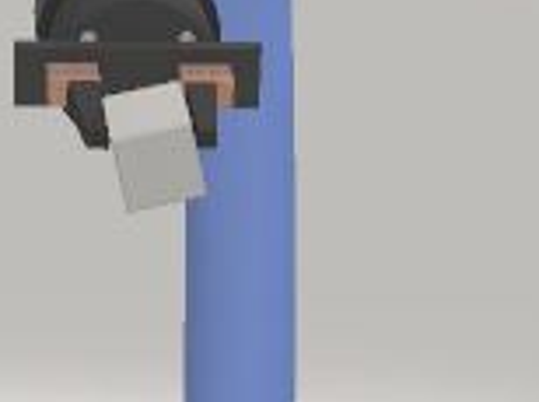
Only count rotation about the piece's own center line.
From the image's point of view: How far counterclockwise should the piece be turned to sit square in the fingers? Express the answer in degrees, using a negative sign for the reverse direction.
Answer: -14

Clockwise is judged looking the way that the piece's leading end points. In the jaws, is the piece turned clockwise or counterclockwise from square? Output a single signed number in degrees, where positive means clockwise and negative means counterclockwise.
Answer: +14

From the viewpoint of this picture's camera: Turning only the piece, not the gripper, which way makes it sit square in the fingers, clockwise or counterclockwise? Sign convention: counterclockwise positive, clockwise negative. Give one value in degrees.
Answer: -14

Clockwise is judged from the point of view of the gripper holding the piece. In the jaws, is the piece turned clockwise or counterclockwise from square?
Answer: Clockwise
